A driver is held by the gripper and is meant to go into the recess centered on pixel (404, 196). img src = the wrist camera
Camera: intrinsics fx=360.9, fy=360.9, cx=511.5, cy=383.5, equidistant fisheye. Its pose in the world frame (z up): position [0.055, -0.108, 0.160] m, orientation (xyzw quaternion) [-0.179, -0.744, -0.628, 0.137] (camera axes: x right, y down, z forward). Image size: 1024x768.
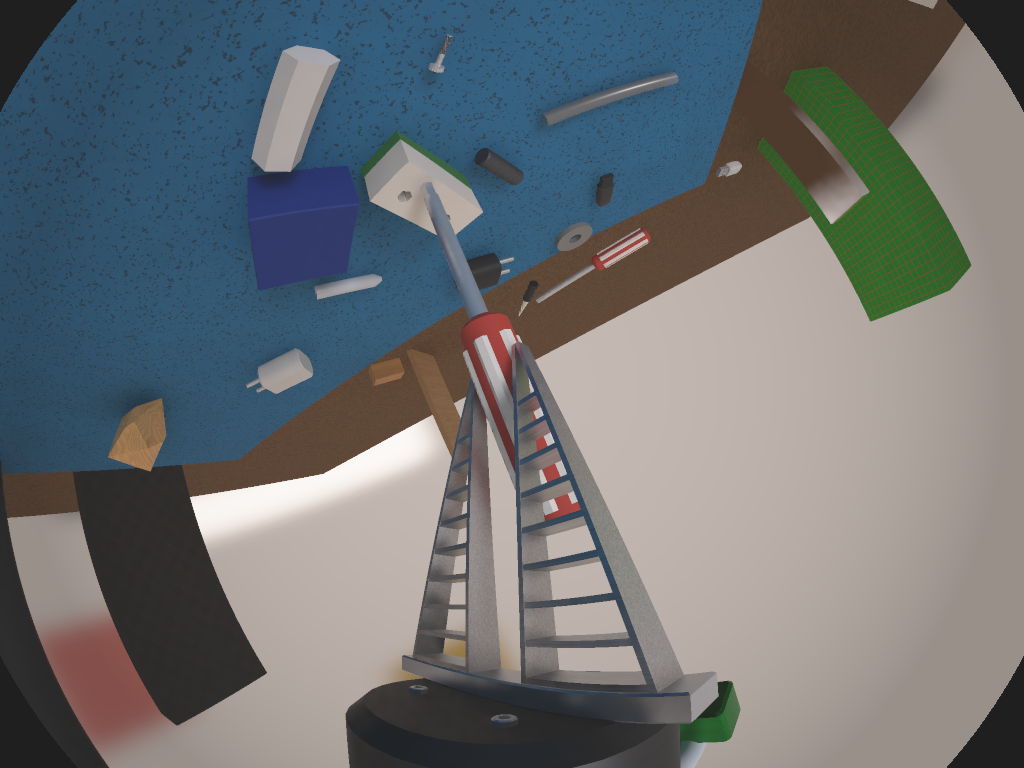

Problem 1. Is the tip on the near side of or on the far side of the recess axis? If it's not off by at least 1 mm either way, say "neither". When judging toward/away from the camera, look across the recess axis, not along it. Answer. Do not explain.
near side
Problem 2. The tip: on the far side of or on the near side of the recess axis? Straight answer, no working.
near side
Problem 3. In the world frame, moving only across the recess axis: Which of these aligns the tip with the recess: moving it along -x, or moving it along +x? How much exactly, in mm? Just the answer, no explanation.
+x, 11.7 mm
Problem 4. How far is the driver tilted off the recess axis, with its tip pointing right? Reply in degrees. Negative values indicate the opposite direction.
0
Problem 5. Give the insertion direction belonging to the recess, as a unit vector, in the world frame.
[-0.05, 0.10, -0.99]
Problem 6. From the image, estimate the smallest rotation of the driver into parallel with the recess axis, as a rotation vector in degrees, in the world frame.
[0, 0, 0]
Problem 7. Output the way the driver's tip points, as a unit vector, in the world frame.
[-0.05, 0.11, -0.99]
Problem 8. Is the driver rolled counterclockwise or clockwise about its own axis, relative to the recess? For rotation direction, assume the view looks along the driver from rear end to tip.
counterclockwise
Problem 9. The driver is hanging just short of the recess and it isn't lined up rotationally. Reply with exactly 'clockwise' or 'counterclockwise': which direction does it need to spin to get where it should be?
clockwise
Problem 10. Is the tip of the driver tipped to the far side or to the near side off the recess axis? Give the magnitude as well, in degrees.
0 deg
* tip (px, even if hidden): (426,186)
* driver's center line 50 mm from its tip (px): (456,259)
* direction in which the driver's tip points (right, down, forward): [-0.37, -0.89, 0.28]
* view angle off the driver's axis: 40 deg
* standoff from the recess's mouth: 1.8 mm
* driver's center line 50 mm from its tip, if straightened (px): (457,259)
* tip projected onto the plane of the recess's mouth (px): (425,184)
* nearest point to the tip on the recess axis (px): (405,198)
